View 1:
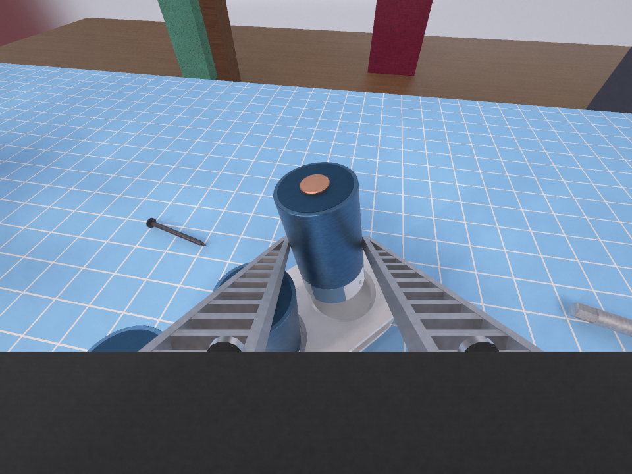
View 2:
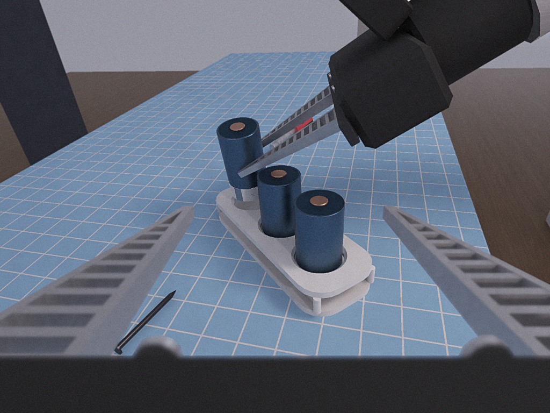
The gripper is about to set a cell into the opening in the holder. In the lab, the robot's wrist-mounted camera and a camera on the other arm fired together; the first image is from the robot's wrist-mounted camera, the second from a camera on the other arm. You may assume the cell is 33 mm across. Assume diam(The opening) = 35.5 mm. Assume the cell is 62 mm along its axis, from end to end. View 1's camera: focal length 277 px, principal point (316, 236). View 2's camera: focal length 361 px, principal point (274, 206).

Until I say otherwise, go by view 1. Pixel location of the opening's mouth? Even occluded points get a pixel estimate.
(341, 288)
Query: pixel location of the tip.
(333, 276)
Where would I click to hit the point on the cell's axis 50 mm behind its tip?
(319, 207)
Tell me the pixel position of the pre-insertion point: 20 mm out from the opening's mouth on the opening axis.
(343, 269)
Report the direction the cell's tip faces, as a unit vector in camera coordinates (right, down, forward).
[0.16, 0.67, 0.72]
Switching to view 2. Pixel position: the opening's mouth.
(252, 198)
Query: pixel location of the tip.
(250, 189)
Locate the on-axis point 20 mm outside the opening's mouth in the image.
(250, 178)
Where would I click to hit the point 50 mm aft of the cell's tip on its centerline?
(240, 140)
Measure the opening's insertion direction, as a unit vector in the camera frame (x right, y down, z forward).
[0.07, 0.84, 0.54]
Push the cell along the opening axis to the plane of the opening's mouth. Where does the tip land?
(251, 201)
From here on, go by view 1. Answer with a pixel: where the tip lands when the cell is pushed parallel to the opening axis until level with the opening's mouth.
(332, 287)
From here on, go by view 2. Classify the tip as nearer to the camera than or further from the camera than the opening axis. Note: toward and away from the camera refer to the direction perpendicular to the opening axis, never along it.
nearer
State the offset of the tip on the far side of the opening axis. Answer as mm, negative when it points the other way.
-4.7
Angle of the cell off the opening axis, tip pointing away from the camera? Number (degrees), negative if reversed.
9
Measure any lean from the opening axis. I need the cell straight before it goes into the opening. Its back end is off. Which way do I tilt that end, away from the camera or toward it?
Away from the camera.
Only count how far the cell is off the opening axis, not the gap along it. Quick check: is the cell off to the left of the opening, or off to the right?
It's off to the left.
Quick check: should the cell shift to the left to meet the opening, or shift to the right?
It should shift to the right.
